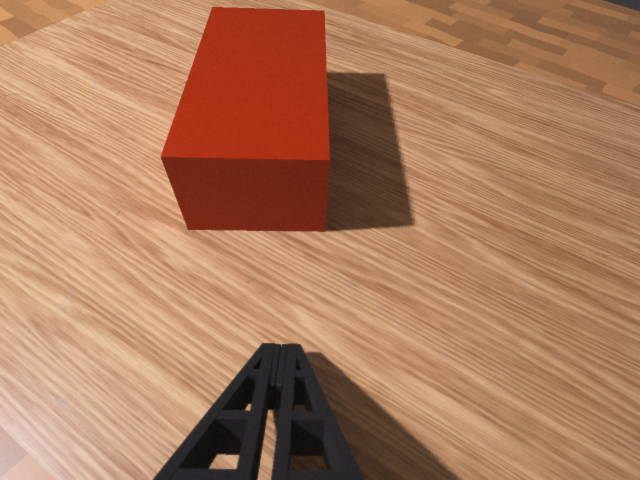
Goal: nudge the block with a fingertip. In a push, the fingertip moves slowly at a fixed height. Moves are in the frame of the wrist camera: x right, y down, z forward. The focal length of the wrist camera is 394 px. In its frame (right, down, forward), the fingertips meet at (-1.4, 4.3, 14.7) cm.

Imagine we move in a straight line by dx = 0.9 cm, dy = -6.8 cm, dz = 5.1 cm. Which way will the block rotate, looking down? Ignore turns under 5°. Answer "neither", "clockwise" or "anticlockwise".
anticlockwise

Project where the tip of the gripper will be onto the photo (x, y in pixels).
(308, 191)

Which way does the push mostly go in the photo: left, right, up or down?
up

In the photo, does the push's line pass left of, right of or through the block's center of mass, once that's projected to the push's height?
Right of it

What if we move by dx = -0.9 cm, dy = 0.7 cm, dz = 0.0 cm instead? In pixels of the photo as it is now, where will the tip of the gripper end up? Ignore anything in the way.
(256, 374)

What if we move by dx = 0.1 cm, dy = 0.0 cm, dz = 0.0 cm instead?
(284, 355)
